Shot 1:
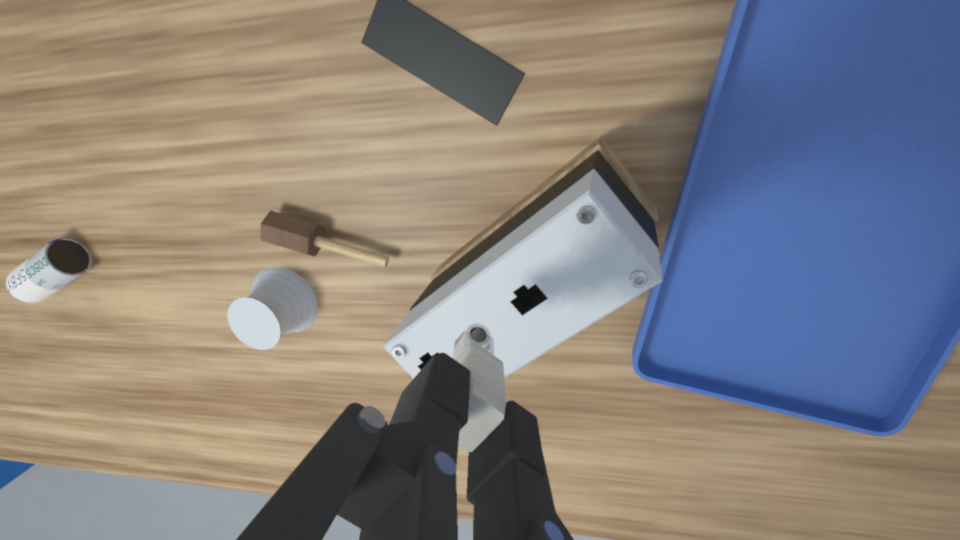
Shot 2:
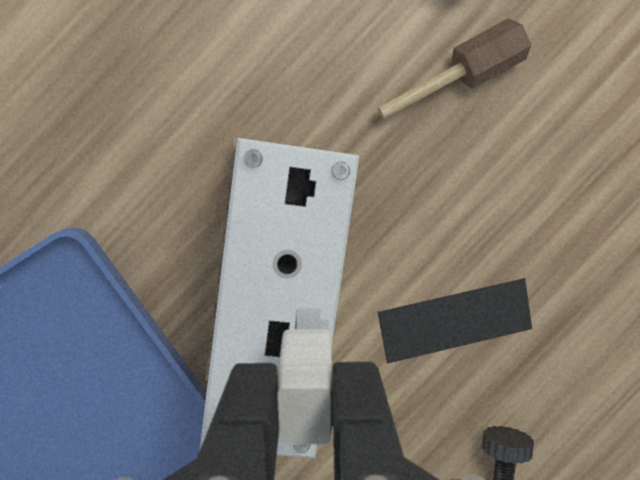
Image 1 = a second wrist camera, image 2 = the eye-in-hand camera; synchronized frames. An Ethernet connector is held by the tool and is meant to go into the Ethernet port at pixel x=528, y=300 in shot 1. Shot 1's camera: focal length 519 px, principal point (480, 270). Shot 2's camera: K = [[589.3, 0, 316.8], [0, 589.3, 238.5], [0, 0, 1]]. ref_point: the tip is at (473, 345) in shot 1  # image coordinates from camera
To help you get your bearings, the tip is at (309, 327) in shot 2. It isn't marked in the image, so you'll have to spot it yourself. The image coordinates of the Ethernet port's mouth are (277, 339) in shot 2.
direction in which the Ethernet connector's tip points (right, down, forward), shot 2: [0.01, -0.34, 0.94]

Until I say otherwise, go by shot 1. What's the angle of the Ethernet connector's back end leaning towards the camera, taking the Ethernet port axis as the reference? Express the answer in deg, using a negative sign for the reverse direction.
8

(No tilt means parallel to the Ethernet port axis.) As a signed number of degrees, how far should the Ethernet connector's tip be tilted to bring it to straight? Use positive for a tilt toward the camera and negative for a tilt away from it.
+8°

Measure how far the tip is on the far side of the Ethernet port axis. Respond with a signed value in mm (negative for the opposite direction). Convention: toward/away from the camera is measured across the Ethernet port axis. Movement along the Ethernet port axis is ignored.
8.1
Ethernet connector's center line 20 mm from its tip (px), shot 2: (307, 366)
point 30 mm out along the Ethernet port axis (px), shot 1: (512, 344)
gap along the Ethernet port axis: 26.5 mm

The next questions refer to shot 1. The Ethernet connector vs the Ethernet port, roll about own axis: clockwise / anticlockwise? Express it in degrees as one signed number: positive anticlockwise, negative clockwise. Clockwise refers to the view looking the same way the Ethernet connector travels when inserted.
10

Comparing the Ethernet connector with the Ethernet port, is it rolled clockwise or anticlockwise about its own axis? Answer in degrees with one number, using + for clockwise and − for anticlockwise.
-10
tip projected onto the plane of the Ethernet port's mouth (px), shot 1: (492, 306)
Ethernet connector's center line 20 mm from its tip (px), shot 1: (472, 379)
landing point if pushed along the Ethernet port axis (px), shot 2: (299, 303)
